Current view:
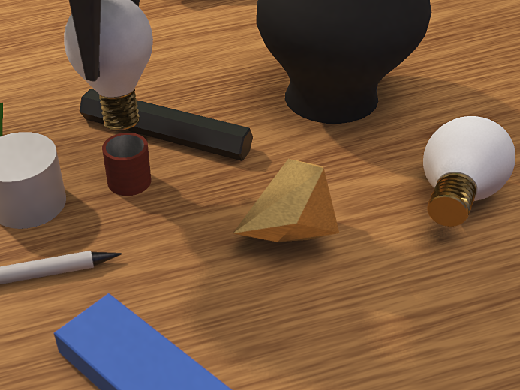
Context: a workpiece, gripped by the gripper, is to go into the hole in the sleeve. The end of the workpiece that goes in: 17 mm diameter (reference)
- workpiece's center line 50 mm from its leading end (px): (104, 15)
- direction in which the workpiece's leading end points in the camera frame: [0.11, 0.79, 0.60]
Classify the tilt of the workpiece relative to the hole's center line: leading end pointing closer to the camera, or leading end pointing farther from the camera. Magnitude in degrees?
closer, 8°
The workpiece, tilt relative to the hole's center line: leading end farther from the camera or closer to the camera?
closer
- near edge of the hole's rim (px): (126, 157)
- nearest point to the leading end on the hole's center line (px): (121, 123)
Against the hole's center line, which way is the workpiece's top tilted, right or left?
left
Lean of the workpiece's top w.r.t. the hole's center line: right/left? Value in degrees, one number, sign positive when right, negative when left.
-2
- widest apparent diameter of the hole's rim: 38 px
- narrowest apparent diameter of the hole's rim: 23 px
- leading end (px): (121, 122)
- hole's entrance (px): (124, 146)
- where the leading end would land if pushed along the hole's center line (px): (124, 145)
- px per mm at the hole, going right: 2.1
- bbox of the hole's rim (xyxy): [105, 135, 143, 157]
